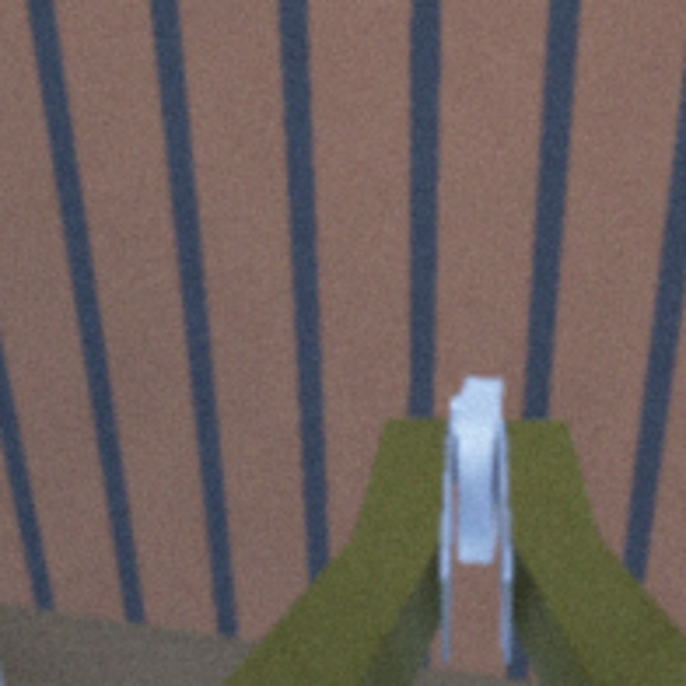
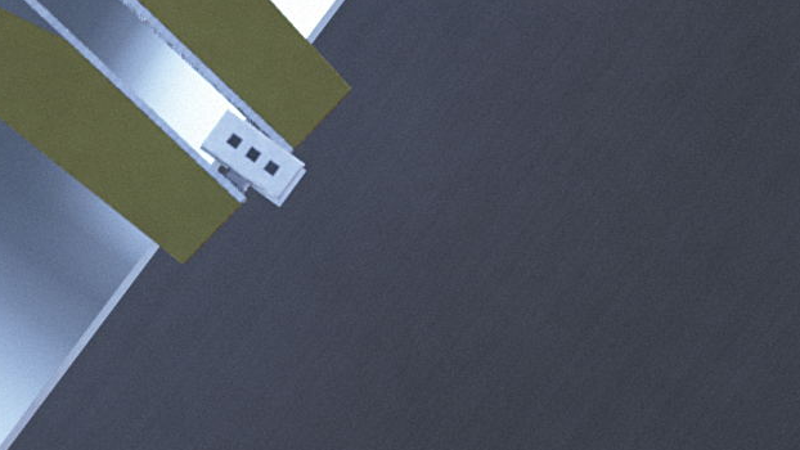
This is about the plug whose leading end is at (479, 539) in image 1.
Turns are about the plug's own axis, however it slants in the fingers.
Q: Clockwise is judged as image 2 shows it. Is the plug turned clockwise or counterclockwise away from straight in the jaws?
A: Counterclockwise
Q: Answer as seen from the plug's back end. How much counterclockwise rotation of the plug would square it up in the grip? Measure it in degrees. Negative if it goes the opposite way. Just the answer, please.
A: 7
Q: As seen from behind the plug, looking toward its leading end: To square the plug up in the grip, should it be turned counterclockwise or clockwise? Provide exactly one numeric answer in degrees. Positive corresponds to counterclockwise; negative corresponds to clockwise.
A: 7
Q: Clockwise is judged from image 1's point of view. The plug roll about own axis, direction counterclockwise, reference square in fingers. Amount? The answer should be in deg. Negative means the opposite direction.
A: -7
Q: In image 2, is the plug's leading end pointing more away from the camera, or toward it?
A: Toward
